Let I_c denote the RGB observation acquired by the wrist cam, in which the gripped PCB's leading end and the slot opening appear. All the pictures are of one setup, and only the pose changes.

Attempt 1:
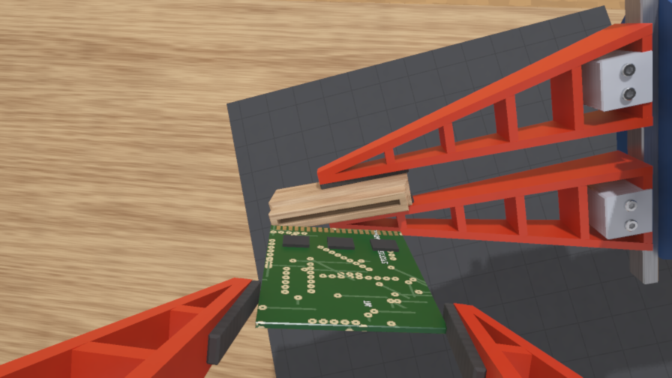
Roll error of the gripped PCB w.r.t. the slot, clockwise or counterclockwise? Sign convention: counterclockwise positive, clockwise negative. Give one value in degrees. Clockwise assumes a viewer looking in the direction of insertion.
-17
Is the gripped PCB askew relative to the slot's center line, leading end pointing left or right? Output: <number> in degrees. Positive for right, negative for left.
-8
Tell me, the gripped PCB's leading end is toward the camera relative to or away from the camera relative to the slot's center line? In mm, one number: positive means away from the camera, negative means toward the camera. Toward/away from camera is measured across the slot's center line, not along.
2.3
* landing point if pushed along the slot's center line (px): x=338, y=219
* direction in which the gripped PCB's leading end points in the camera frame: [-0.07, -0.31, 0.95]

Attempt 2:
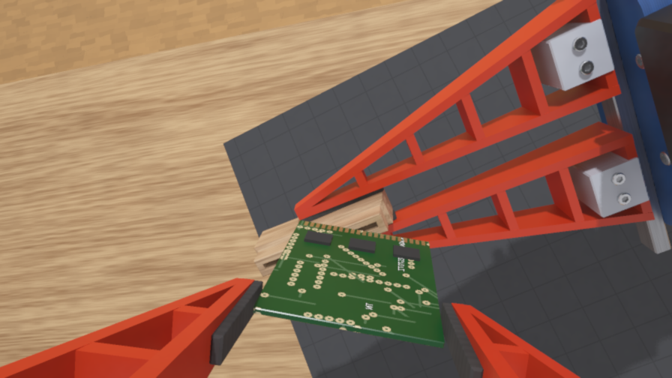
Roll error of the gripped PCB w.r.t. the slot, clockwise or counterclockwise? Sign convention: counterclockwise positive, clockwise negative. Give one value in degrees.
-32
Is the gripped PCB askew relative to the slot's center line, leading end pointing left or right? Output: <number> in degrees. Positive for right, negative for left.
2
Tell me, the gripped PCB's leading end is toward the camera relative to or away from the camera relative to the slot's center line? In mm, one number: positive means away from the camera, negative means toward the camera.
-10.3
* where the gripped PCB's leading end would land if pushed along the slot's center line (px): x=363, y=228
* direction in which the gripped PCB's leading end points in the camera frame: [0.12, -0.29, 0.95]

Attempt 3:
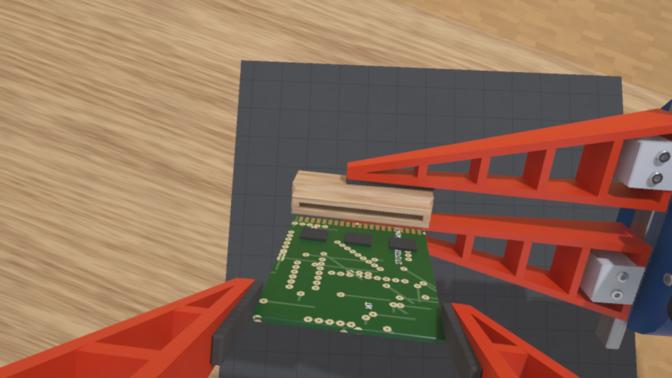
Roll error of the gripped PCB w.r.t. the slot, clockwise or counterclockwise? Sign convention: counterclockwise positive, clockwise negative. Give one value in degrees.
0
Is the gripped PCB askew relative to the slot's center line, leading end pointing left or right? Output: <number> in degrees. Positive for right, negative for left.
0
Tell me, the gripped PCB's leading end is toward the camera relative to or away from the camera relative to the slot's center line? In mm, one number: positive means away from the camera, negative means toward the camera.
0.0
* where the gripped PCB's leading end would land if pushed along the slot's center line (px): x=360, y=212
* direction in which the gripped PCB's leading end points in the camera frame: [0.09, -0.35, 0.93]

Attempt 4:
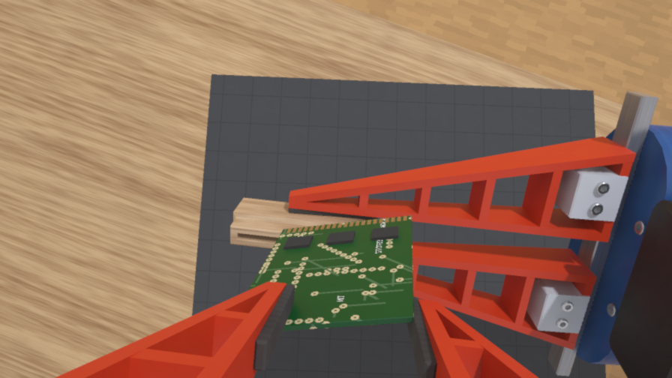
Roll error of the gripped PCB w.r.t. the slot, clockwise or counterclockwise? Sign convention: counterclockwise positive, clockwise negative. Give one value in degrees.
15
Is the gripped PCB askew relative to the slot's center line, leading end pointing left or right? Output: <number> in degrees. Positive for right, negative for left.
3
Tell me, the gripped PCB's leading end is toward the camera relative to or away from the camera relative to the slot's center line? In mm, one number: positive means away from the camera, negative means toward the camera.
-13.8
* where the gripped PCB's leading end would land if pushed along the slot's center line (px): x=346, y=219
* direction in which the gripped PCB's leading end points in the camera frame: [0.14, -0.34, 0.93]

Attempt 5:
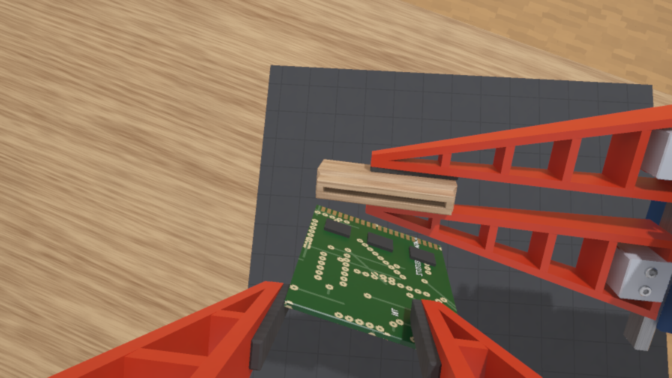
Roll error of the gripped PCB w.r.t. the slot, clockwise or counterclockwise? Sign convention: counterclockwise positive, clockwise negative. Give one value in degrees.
-13
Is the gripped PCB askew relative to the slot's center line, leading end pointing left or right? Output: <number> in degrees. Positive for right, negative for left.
-3
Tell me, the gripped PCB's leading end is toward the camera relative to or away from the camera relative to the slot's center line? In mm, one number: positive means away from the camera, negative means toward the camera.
5.3
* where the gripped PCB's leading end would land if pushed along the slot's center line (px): x=380, y=210
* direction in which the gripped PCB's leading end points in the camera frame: [0.09, -0.35, 0.93]

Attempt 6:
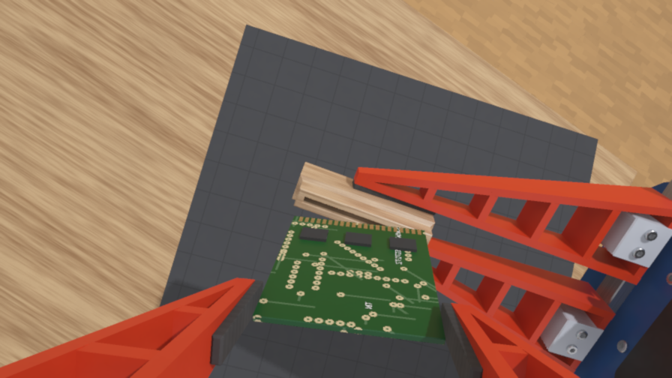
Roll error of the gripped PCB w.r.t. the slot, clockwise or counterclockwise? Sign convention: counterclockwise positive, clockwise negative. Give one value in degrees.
15
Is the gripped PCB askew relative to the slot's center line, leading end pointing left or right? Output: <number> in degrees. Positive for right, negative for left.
2
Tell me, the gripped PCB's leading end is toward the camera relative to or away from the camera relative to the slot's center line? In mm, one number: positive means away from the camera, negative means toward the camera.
-1.9
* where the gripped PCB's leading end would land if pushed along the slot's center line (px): x=359, y=215
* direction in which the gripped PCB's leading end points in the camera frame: [0.09, -0.35, 0.93]

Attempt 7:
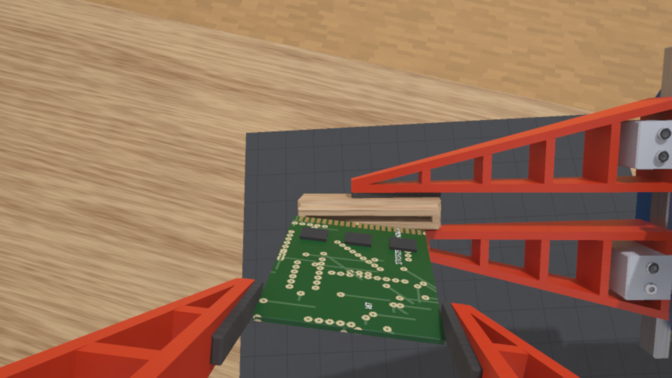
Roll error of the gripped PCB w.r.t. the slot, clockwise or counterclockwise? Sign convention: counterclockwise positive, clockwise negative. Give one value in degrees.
-7
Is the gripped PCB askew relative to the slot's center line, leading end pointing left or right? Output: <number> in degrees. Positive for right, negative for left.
0
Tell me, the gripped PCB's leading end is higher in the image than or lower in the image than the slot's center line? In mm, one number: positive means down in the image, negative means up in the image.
0.3
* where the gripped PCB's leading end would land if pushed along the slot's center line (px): x=359, y=219
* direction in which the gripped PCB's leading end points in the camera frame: [0.09, -0.35, 0.93]

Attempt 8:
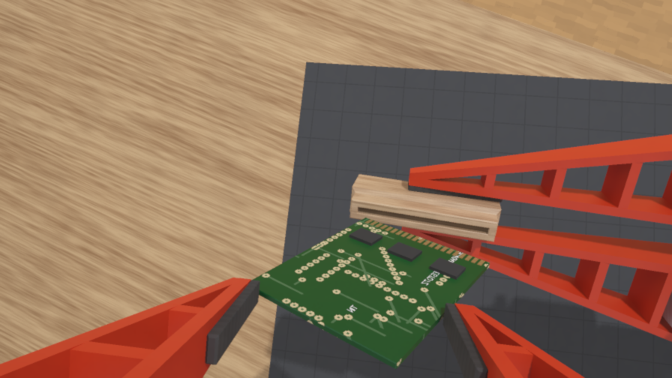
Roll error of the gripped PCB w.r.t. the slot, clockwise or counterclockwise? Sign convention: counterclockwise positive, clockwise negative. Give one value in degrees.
0
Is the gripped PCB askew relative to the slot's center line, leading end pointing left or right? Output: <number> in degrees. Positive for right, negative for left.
24
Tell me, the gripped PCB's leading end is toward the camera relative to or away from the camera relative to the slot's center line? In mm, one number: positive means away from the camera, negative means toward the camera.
1.9
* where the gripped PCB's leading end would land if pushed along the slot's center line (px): x=424, y=225
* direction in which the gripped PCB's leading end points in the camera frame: [0.59, -0.25, 0.77]
